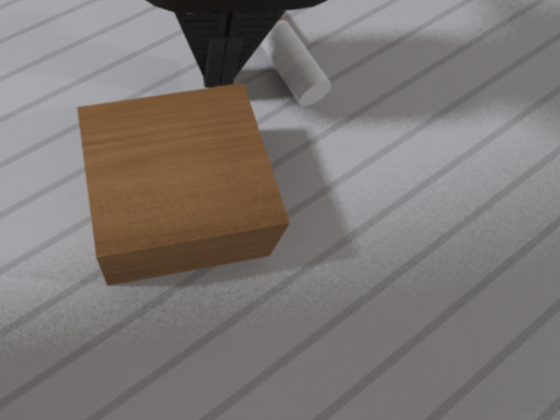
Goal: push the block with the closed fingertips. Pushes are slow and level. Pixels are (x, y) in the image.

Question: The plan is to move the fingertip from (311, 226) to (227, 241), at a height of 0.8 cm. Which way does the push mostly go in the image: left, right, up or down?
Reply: left

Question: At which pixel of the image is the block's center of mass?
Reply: (176, 183)

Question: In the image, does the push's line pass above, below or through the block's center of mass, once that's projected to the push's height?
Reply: Below it

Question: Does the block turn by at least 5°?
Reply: Yes.
